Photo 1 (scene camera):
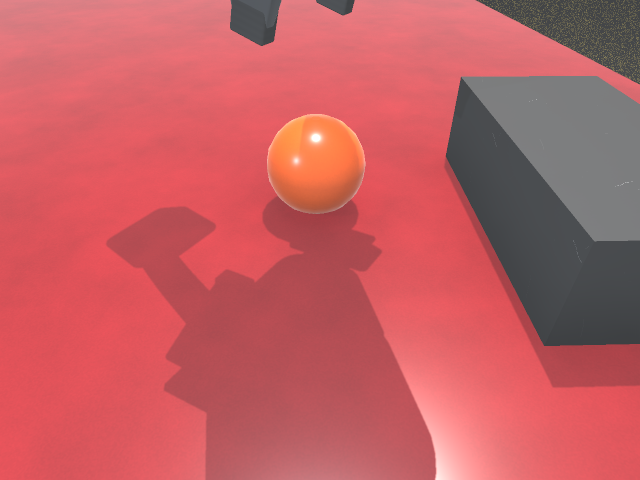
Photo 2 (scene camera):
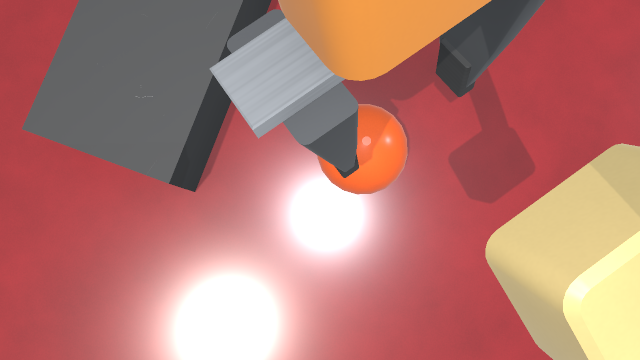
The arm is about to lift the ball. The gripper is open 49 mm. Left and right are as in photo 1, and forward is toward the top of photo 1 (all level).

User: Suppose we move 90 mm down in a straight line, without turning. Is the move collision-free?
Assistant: No
